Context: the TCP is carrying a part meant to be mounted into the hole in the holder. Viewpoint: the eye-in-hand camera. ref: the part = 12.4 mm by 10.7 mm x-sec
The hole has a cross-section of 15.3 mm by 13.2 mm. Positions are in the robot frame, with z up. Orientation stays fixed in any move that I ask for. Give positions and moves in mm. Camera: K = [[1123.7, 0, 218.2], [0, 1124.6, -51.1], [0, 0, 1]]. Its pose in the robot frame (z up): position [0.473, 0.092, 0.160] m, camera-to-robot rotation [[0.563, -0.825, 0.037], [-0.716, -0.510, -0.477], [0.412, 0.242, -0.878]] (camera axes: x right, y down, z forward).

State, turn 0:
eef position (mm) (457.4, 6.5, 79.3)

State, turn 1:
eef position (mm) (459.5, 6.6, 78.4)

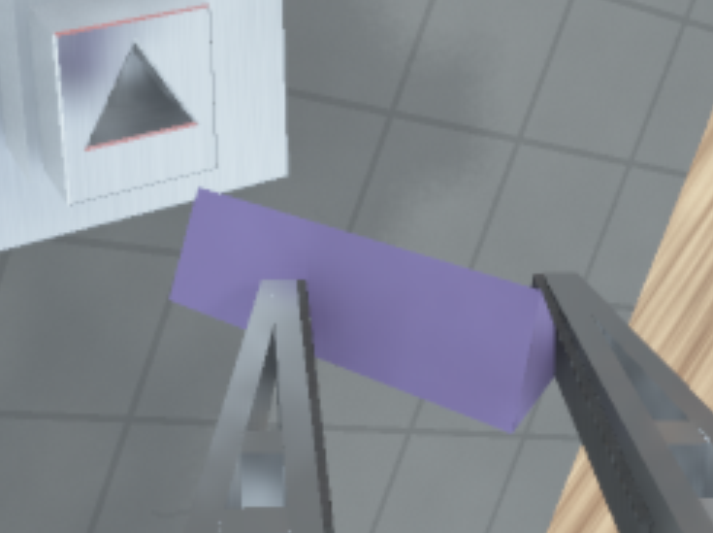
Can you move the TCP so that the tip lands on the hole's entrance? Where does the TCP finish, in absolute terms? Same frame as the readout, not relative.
(465.7, 8.0, 51.5)
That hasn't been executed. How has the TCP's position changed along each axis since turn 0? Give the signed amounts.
(2.1, 0.1, -0.9)
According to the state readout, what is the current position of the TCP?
(459.5, 6.6, 78.4)
